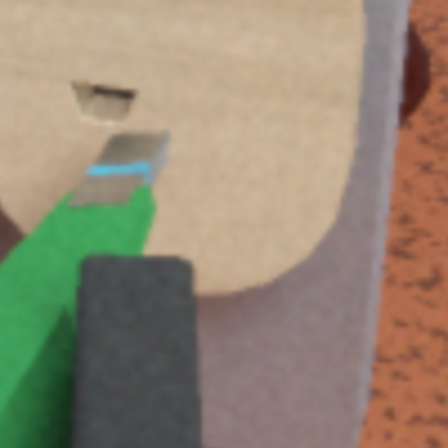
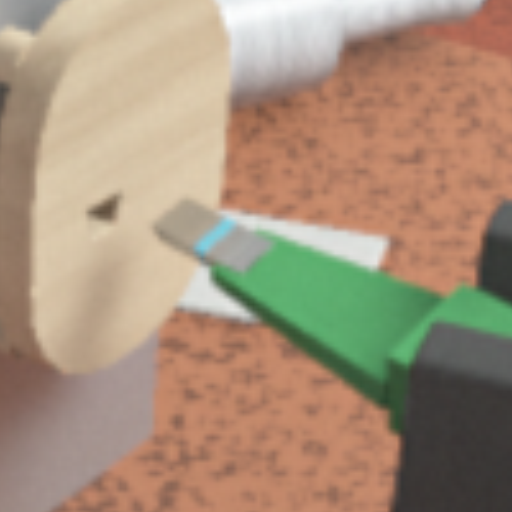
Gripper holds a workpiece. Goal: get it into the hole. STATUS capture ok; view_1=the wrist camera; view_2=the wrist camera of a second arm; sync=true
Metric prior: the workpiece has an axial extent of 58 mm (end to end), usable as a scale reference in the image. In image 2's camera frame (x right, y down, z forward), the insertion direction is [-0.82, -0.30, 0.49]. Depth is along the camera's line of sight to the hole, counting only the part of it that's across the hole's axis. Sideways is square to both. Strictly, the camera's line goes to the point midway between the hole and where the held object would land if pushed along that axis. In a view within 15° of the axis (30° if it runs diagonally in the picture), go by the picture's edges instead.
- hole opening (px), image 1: (102, 104)
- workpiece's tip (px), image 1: (146, 146)
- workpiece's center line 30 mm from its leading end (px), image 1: (13, 360)
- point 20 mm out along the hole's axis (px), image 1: (37, 220)
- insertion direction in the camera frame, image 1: [0.25, -0.30, 0.92]
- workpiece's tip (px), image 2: (168, 221)
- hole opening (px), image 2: (104, 216)
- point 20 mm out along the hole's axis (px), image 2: (281, 282)
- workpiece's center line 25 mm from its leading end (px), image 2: (378, 332)
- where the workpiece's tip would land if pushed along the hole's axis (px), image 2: (133, 208)
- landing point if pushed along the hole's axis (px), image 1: (157, 123)
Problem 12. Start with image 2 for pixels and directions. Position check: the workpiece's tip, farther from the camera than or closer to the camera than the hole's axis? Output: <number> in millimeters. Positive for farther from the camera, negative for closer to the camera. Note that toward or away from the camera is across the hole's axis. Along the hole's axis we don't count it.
+4.6
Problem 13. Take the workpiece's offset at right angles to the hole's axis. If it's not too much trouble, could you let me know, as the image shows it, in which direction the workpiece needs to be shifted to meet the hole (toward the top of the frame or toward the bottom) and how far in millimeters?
Toward the bottom of the frame, 1.7 mm
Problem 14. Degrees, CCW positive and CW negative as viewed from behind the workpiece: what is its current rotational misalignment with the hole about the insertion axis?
16°
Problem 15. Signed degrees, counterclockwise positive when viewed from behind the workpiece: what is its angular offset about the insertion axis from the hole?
+16
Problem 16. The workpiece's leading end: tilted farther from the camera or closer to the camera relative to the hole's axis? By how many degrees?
farther, 2 degrees
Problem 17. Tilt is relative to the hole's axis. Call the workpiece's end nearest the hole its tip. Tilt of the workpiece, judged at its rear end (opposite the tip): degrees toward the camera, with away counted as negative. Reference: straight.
2°
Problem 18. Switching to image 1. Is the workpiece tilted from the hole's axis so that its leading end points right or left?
right
